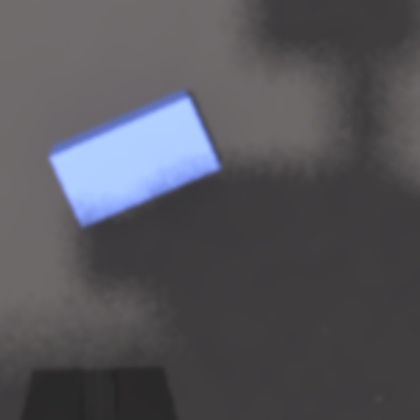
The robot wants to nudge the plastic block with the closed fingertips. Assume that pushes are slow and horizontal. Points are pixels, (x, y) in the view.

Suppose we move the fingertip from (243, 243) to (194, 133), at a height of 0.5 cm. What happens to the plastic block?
It slides, and turns counterclockwise by about 40° (seen from above).

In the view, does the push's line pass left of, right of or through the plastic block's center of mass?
Right of it

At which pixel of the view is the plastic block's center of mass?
(134, 157)

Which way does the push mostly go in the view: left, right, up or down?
up
